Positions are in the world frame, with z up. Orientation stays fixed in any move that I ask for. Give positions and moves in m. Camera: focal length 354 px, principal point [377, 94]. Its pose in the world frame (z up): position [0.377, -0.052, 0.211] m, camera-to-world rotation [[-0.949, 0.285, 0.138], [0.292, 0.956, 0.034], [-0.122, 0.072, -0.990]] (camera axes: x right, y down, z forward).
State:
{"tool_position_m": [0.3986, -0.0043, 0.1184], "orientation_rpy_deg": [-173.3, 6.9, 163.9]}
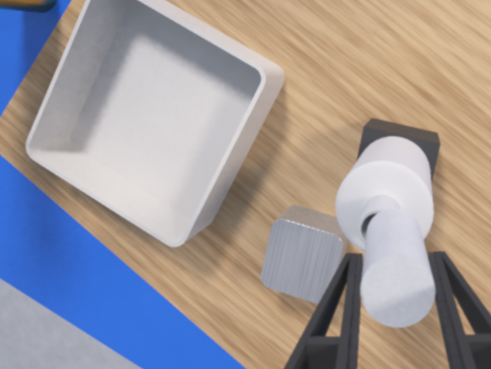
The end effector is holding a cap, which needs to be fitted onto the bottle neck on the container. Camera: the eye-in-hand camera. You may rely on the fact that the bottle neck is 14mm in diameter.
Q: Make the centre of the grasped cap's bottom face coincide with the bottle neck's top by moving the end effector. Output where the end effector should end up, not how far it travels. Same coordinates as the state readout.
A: [0.4039, -0.0057, 0.1152]
